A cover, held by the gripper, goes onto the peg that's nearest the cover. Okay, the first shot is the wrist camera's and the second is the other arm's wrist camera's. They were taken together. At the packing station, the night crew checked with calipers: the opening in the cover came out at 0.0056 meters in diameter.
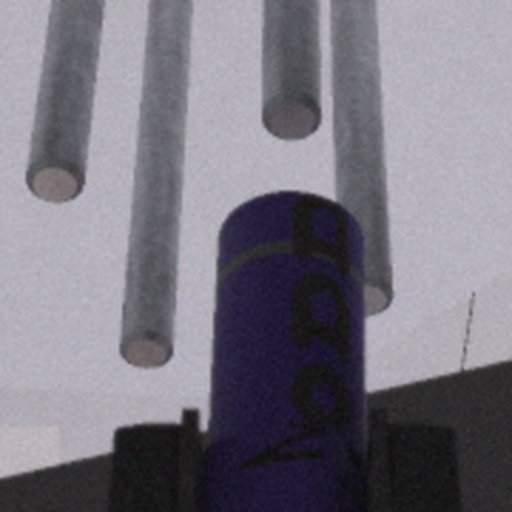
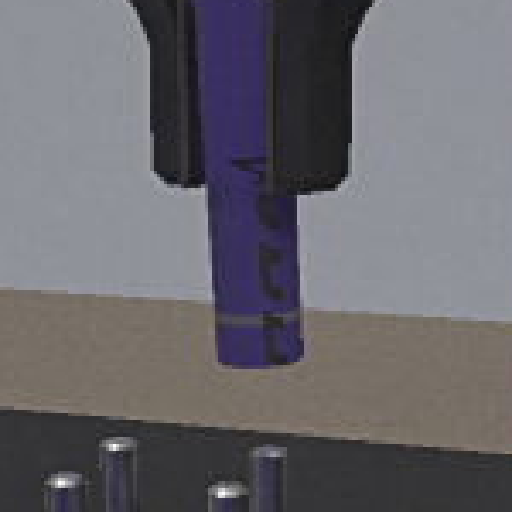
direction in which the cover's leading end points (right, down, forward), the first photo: [0.02, -0.77, 0.64]
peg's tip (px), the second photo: (269, 449)
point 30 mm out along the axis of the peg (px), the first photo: (292, 370)
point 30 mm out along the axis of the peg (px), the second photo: (269, 231)
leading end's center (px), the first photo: (290, 241)
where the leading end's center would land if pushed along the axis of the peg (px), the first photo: (290, 141)
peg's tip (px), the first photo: (291, 121)
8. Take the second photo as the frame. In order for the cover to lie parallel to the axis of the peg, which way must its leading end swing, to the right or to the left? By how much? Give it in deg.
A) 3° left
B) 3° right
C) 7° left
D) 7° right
A
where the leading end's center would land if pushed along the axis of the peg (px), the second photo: (260, 452)
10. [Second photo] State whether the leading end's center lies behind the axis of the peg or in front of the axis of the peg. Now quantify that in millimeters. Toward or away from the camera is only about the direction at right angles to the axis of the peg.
2 mm in front
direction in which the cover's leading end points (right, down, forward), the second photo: [0.04, 0.94, 0.34]
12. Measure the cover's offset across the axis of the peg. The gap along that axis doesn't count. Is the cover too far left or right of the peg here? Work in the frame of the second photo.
left
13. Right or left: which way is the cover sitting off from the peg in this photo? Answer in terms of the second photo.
left
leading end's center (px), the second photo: (260, 358)
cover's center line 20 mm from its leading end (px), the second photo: (252, 210)
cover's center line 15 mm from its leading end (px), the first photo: (288, 381)
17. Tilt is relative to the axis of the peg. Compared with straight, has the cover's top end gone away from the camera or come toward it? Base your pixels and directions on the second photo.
Toward
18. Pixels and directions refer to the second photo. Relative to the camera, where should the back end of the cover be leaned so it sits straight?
Away from the camera
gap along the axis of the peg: 13 mm
